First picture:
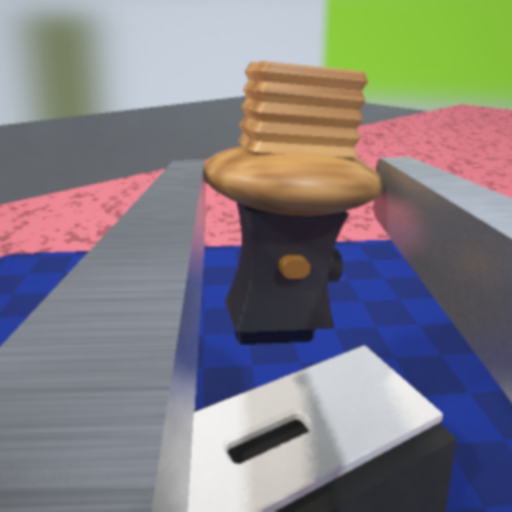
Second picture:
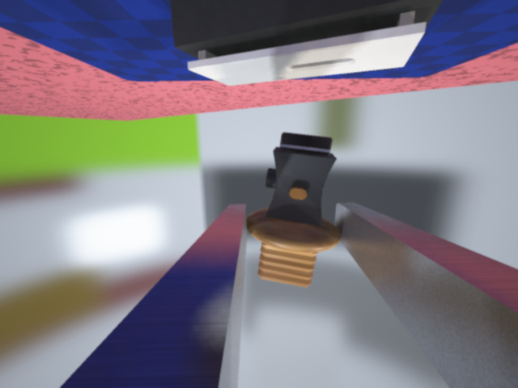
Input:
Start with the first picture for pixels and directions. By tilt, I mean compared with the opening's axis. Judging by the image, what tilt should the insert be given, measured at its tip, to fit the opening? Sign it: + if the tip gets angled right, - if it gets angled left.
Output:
5°

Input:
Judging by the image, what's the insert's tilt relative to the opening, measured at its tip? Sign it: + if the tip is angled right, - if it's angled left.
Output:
-5°

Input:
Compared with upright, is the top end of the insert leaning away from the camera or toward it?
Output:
away

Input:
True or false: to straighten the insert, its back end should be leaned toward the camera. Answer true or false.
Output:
true

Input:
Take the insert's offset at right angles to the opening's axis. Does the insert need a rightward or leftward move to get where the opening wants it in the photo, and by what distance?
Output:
Leftward, 1 mm

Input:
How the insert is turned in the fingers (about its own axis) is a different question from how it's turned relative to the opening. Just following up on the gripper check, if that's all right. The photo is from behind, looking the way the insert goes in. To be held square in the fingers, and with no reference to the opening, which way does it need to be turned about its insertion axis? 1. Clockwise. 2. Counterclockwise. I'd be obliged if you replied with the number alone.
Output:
1

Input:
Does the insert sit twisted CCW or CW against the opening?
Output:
It sits twisted 14° CW.

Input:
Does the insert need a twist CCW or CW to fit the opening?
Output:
It needs a 14° twist CCW.

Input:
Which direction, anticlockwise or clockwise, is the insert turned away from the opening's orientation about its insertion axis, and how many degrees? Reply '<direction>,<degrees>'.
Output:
clockwise,14

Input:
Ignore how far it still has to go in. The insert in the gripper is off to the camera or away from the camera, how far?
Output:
Away from the camera, 5 mm.

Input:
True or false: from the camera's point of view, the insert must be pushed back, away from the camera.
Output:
False

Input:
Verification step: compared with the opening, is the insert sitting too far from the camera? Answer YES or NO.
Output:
YES
